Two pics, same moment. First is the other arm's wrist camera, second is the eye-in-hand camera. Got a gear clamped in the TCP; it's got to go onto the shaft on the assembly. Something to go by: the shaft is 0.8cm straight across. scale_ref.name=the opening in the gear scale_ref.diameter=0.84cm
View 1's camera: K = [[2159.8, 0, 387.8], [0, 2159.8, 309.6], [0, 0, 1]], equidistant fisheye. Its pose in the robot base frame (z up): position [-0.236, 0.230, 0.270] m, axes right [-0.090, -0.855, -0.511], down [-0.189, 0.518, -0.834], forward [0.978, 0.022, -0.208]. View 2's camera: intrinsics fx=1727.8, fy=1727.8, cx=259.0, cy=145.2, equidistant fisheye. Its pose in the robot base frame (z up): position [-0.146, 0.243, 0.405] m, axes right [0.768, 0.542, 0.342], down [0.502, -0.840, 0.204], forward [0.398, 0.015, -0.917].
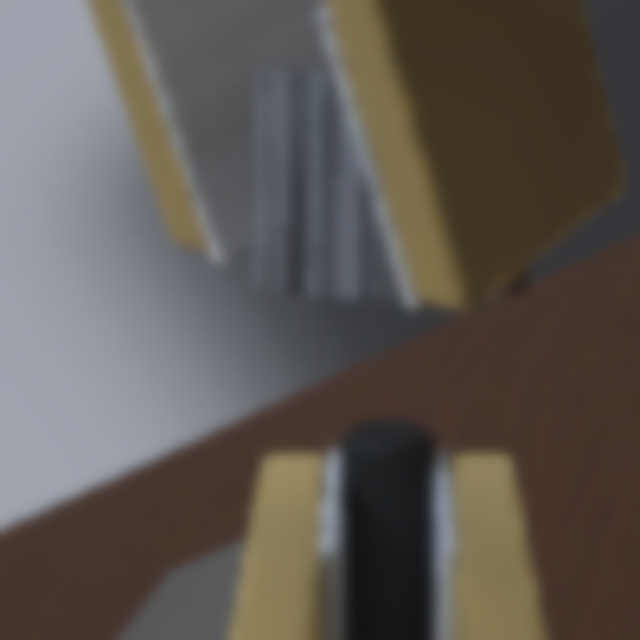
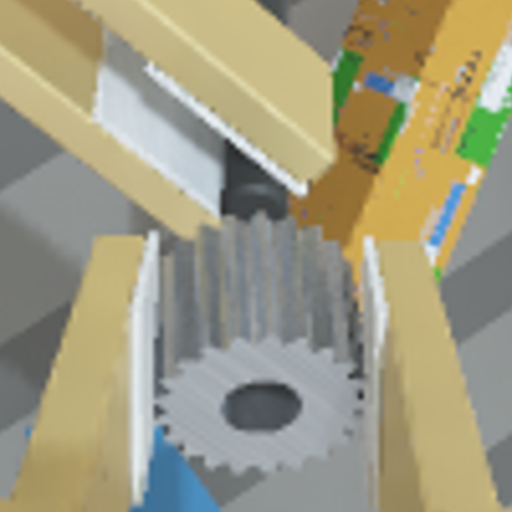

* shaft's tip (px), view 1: (388, 430)
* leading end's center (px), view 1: (390, 285)
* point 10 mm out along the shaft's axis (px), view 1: (388, 313)
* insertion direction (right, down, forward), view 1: [0.00, 0.97, 0.23]
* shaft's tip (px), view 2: (254, 215)
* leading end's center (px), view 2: (252, 285)
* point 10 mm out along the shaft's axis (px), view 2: (253, 271)
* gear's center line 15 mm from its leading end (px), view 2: (260, 389)
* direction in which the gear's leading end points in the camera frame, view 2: [-0.06, -0.66, 0.75]
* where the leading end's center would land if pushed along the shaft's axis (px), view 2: (254, 216)
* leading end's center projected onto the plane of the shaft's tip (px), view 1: (390, 429)

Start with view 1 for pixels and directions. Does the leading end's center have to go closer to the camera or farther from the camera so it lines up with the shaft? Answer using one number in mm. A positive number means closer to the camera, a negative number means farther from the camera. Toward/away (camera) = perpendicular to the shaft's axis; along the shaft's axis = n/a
0.1

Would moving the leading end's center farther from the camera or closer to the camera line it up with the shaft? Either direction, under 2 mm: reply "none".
none

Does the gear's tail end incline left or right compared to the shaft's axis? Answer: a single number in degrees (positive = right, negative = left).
1

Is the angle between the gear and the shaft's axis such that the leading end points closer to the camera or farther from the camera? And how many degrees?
closer, 7°

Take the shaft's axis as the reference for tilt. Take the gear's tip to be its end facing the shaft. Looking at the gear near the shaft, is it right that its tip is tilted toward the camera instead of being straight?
Yes
